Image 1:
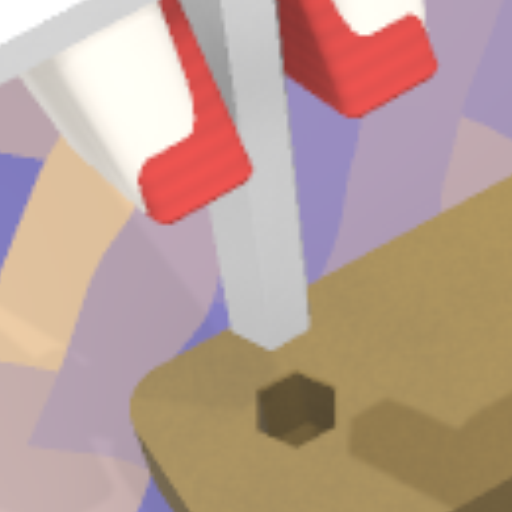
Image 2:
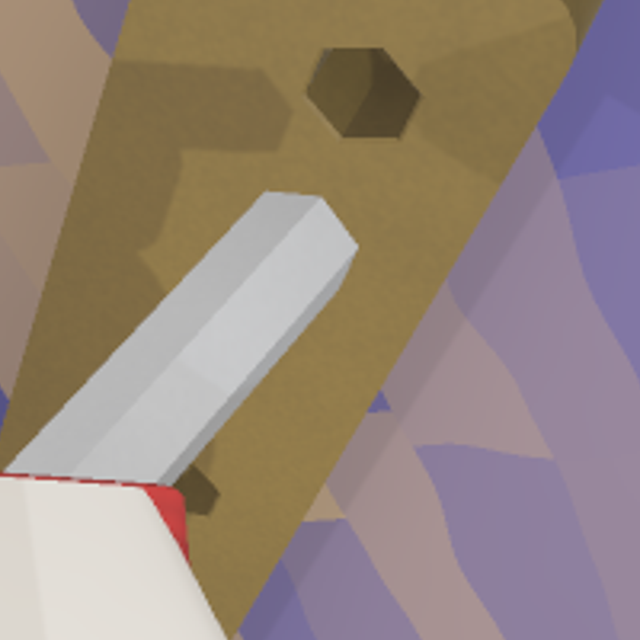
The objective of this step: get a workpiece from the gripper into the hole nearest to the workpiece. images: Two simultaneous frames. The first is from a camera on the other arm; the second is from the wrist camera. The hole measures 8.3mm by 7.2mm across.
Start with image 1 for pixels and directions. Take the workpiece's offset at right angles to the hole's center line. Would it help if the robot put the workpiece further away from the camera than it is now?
No

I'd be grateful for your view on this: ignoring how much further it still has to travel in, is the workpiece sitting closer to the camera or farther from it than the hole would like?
farther

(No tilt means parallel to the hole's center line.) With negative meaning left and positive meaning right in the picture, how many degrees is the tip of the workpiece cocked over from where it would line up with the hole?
-2°

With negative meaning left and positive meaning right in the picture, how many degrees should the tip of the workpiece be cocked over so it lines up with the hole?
2°

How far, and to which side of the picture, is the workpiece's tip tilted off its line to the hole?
2° to the left

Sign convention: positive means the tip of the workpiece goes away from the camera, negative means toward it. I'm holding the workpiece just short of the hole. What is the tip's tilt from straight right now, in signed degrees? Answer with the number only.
8

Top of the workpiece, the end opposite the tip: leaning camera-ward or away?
Camera-ward
